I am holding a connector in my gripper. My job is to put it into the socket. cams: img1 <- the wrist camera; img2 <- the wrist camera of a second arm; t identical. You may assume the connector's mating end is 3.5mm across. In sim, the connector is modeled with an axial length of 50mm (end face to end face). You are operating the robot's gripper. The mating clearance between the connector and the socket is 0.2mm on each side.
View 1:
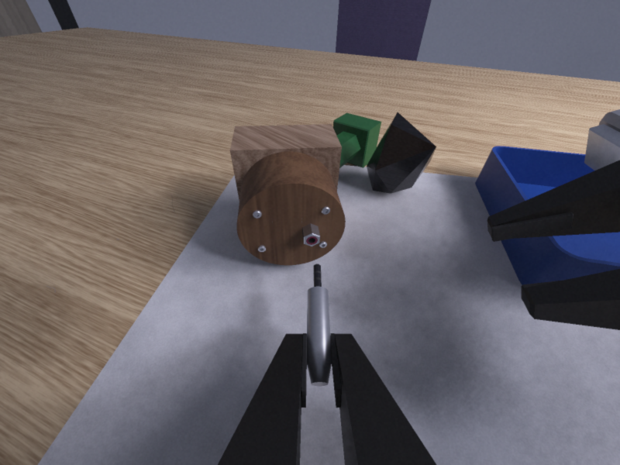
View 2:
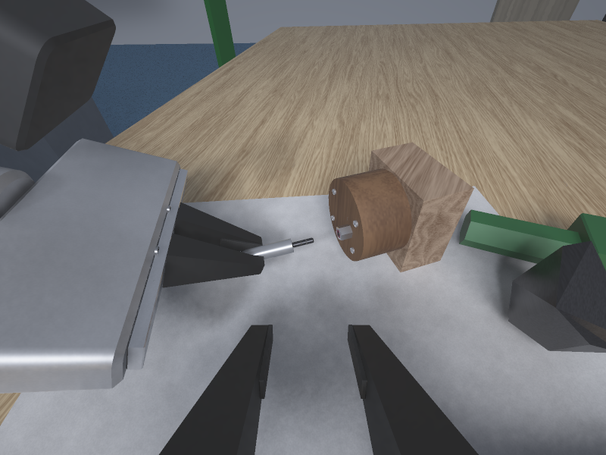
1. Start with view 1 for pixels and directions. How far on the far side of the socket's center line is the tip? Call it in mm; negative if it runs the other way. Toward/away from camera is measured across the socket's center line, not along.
0
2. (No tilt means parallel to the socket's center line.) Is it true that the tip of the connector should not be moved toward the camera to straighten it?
Yes
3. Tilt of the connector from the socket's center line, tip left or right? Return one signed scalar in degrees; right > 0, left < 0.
7
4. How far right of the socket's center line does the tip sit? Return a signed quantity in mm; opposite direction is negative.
0
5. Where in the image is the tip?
(317, 265)
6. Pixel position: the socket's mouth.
(311, 240)
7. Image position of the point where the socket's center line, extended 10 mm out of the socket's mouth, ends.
(314, 254)
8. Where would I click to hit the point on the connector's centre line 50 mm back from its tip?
(319, 383)
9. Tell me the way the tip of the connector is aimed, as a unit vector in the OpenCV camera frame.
[0.00, -0.76, 0.65]
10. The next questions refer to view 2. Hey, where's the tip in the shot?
(313, 239)
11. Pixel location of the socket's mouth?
(338, 233)
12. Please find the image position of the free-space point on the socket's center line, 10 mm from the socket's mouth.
(324, 237)
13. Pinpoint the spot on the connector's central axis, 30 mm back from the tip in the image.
(268, 251)
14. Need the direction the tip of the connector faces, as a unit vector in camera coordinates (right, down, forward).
[0.97, -0.24, 0.02]
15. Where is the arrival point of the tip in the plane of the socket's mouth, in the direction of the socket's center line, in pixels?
(338, 233)
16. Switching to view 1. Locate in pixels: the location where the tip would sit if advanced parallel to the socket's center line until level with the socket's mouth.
(312, 239)
